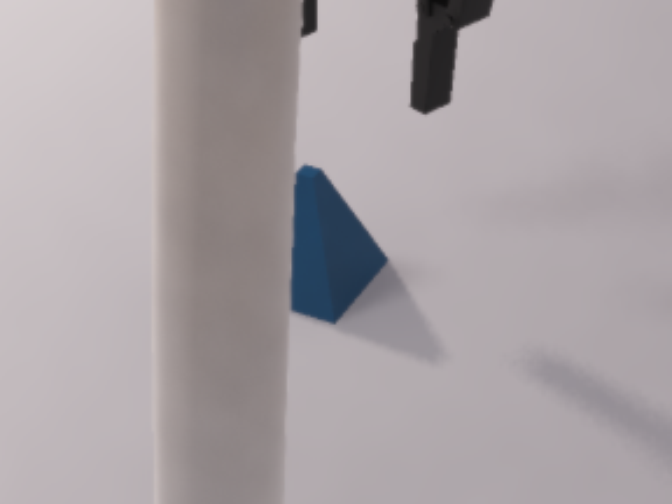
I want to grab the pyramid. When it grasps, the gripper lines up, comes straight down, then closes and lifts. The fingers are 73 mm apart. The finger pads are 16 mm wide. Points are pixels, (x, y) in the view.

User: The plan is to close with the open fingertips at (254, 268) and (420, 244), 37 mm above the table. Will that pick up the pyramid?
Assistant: No
